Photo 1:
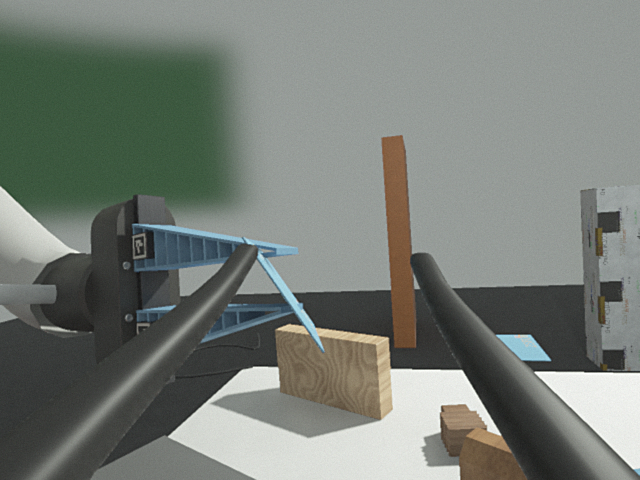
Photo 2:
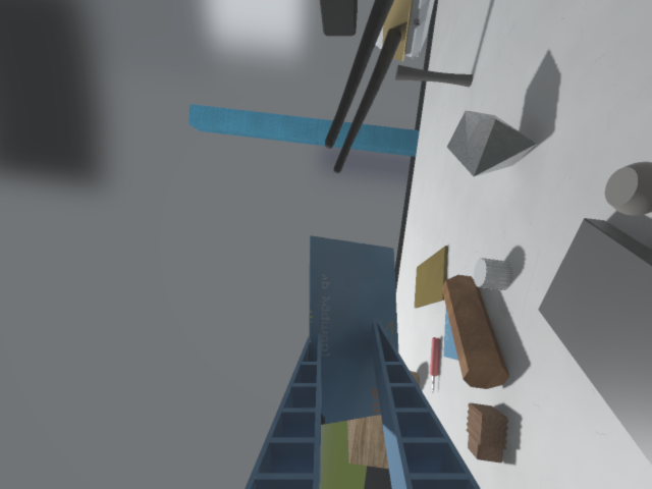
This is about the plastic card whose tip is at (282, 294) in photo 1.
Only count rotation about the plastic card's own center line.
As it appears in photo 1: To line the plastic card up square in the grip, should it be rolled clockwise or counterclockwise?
clockwise

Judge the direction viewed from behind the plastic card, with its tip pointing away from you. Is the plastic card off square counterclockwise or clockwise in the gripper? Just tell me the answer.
clockwise

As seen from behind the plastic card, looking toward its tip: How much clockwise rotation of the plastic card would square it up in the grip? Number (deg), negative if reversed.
-31
